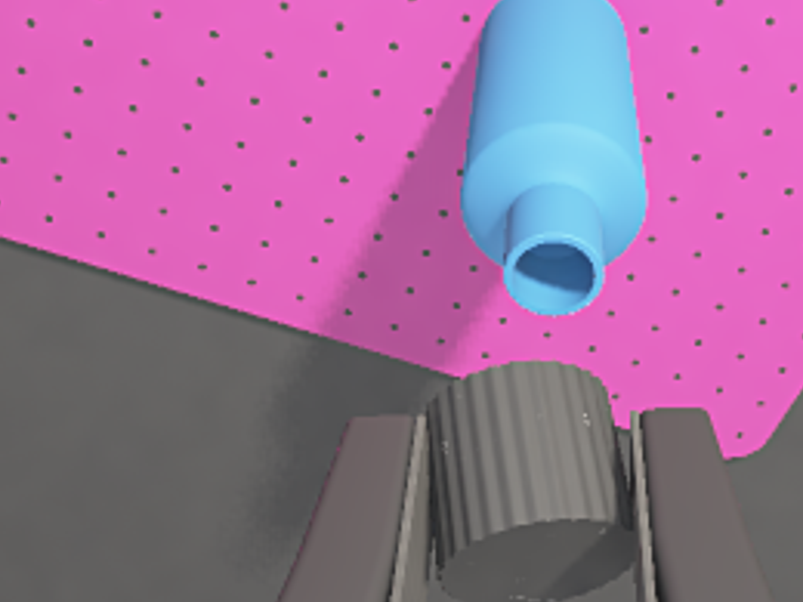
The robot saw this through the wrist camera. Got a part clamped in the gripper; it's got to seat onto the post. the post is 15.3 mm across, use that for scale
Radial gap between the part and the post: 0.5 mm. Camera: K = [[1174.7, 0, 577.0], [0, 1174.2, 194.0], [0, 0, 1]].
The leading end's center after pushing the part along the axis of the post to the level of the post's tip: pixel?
(524, 193)
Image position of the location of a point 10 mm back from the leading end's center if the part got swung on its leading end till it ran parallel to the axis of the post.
(513, 478)
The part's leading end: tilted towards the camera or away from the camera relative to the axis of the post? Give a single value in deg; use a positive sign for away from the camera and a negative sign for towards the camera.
-18
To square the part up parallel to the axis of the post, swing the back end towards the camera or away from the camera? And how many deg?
18 deg towards
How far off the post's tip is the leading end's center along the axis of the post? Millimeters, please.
46.0 mm
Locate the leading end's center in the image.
(516, 411)
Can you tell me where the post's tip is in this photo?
(553, 276)
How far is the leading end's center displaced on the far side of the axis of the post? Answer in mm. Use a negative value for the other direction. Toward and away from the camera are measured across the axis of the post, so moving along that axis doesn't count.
-14.5
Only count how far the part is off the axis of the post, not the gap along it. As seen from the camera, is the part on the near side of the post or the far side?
near
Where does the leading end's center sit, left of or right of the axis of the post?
Left
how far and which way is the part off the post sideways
4.5 mm left
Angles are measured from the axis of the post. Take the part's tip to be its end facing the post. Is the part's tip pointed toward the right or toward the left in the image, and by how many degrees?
Toward the left, 9°
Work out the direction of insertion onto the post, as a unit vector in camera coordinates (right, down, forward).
[-0.02, -0.52, 0.85]
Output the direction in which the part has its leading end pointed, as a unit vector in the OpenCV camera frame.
[-0.17, -0.75, 0.64]
